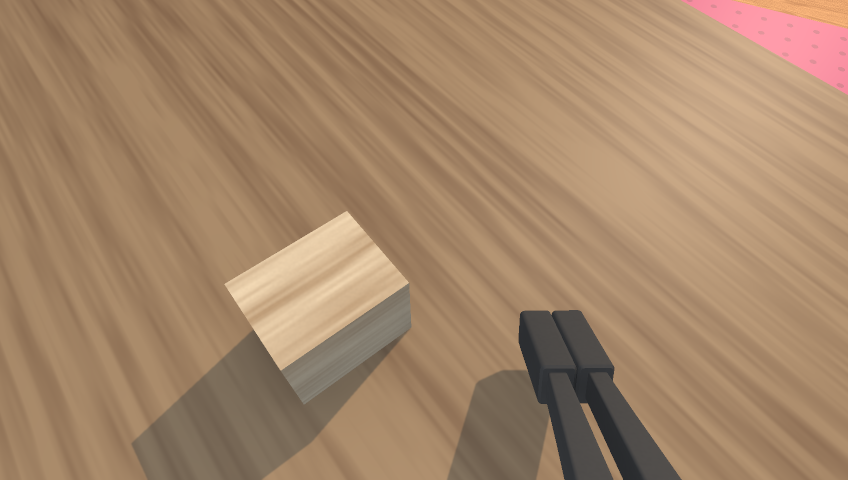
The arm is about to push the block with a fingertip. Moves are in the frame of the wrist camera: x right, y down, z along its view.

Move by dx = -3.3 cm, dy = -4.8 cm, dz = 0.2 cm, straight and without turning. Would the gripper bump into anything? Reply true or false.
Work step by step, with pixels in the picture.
Path of the gripper's tip: (549, 326) to (412, 131)
Height above the table: 0.8 cm to 3.2 cm
Nothing is in the way.
Answer: false
